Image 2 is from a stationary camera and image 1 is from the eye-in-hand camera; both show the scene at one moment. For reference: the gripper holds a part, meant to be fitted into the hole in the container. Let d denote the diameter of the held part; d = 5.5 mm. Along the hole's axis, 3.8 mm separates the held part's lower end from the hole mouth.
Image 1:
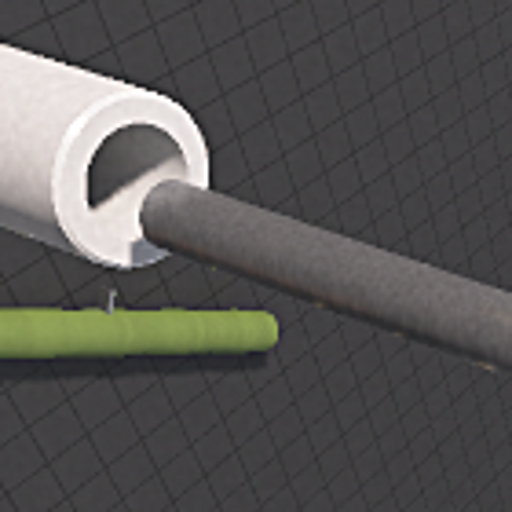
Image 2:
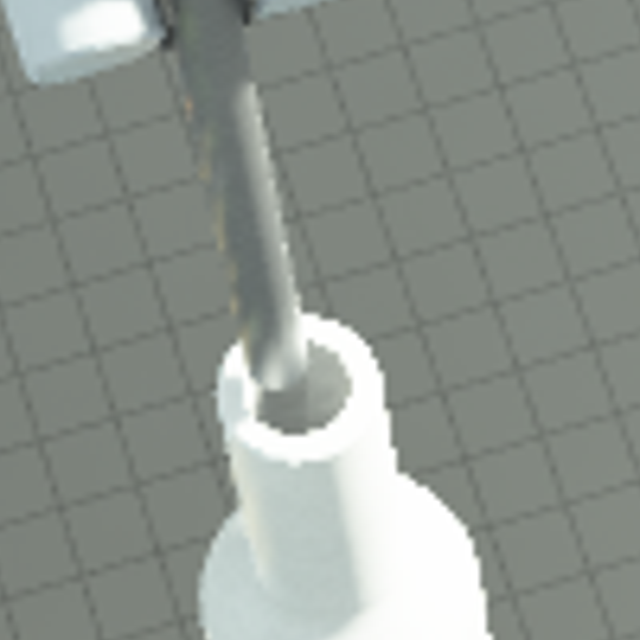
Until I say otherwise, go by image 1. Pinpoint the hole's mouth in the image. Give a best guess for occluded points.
(138, 182)
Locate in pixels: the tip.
(170, 214)
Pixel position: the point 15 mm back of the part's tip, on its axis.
(320, 267)
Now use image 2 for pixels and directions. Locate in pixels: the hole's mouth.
(297, 387)
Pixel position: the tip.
(276, 360)
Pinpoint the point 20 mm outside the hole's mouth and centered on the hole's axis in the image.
(273, 271)
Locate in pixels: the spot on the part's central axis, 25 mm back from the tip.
(244, 210)
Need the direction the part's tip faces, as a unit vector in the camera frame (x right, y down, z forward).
[0.05, 0.40, 0.92]
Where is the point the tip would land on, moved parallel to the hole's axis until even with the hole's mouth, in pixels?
(280, 381)
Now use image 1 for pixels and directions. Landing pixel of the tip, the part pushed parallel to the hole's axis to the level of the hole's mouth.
(134, 201)
